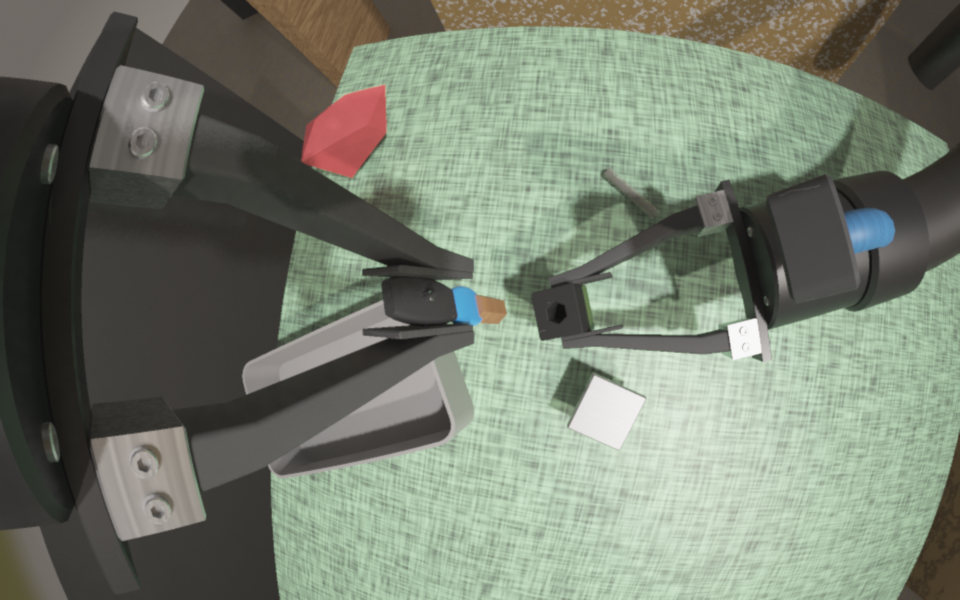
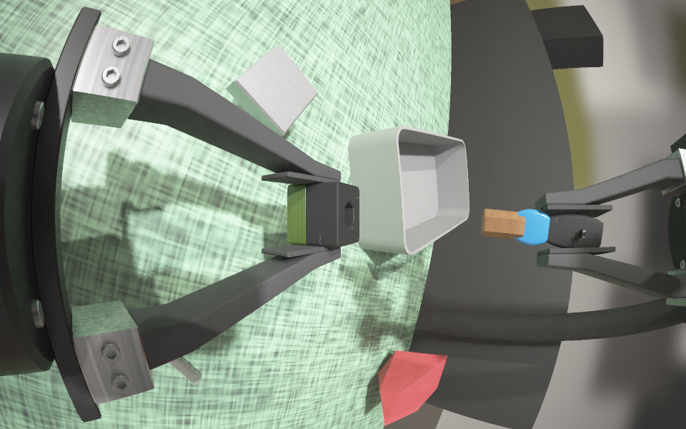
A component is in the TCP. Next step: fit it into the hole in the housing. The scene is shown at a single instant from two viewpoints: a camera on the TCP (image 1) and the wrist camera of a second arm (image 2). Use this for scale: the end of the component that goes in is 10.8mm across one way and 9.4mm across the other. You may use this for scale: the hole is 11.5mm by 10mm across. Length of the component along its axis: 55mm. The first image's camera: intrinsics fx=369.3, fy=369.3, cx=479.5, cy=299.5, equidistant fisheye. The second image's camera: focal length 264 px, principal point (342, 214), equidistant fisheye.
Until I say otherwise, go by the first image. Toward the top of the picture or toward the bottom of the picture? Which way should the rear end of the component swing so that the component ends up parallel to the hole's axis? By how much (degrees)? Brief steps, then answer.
Tip at (496, 310)
50 mm back along its center line: (401, 298)
If it were straight, that would be at (403, 315)
The difference has a component of 16.5 px toward the top of the picture
At about 3.65 px/mm, that's 16.5 / 3.65 = 4.5 mm
Its rear end leans asin(4.5 / 50) = 5° that way, so its tip points toward the bottom of the picture
So: down, 5 deg
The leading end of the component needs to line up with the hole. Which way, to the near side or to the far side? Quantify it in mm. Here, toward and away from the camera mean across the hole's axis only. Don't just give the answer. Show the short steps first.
The first image: tip at (496, 310), hole at (556, 312)
The second image: tip at (483, 222), hole at (349, 214)
Let g be the gap along the axis, d the offset away from the first image's camera, and s the offset downward in the first image
s ≈ -2.6 mm
In the first image it looks 22.8 mm out along the axis: 0.36 g + 0.93 d + 0.02 s = 22.8
In the second image it looks 52.2 mm out along the axis: 0.92 g + 0.38 d + 0.05 s = 52.2
Solving: g = 55.6 mm, d = 3.0 mm
So: near side, 3.0 mm
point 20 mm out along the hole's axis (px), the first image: (540, 314)
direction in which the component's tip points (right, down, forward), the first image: [0.56, 0.09, 0.83]
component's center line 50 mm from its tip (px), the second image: (591, 233)
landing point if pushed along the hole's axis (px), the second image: (352, 221)
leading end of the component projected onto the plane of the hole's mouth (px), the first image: (549, 308)
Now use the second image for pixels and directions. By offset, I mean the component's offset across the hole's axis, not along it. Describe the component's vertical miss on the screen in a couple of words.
Too far down
